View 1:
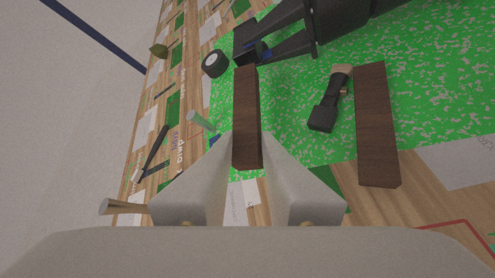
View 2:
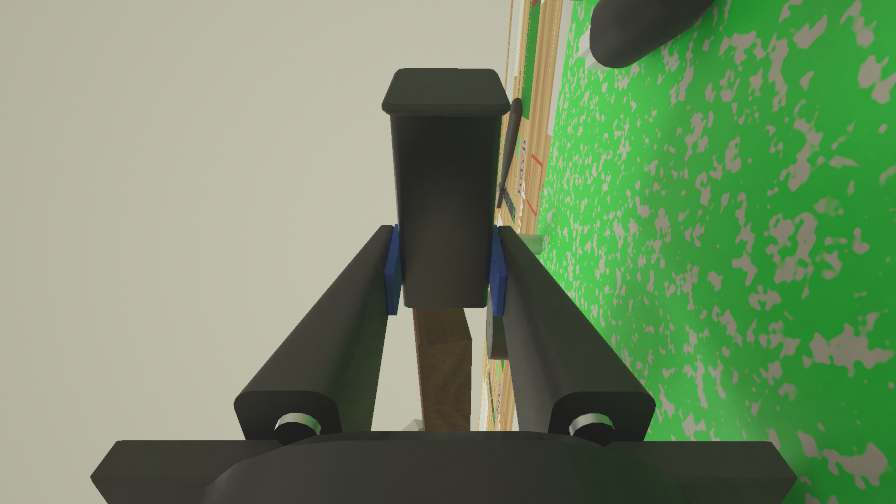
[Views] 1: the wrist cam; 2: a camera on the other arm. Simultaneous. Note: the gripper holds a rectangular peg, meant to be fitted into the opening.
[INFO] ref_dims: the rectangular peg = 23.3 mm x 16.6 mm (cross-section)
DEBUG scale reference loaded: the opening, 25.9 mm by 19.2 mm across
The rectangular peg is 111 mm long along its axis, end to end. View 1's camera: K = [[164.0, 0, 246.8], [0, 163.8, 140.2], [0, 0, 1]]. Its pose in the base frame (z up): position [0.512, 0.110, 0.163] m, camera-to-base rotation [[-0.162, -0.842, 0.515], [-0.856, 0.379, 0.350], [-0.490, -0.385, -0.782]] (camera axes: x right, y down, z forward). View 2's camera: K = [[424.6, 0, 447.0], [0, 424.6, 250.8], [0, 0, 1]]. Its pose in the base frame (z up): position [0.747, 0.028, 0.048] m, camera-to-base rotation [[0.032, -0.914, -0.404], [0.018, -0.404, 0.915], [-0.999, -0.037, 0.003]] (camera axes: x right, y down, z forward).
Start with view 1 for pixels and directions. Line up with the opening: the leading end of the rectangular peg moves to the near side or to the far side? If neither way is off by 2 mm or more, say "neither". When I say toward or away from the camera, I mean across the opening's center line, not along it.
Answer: neither
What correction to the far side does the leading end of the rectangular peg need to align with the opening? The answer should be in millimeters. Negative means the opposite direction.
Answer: 1.4
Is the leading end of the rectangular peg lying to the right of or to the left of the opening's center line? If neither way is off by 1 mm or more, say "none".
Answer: left
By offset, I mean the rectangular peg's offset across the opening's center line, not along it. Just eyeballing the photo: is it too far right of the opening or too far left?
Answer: It's too far left.
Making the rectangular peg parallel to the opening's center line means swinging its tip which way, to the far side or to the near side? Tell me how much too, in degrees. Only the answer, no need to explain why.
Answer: 1 degree to the far side
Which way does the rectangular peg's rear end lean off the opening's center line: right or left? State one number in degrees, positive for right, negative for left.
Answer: 1
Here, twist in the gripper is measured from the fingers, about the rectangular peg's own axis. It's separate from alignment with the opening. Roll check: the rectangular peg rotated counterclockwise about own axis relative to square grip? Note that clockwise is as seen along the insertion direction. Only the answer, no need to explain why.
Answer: yes
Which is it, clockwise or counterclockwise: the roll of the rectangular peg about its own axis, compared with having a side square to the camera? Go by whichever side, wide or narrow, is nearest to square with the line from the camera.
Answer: counterclockwise
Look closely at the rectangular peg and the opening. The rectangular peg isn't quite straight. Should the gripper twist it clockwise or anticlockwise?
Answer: anticlockwise
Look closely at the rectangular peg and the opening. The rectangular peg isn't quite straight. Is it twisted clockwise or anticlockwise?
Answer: clockwise
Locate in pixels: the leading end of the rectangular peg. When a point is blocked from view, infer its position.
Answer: (246,70)
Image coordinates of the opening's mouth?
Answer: (247,61)
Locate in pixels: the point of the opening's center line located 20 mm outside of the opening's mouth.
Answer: (247,73)
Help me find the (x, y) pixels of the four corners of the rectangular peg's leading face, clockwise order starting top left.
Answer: (235,68), (253,62), (257,72), (240,77)
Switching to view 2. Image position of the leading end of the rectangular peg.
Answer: (439,314)
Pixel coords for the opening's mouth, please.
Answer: (445,275)
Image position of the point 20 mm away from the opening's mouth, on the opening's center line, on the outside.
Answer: (445,323)
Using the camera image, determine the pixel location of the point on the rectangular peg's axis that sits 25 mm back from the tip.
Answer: (441,365)
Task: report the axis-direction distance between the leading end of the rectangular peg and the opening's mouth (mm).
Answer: 16.7
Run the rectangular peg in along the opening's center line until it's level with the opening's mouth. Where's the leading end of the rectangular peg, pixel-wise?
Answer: (439,273)
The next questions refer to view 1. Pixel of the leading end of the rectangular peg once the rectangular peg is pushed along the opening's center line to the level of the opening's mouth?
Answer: (246,60)
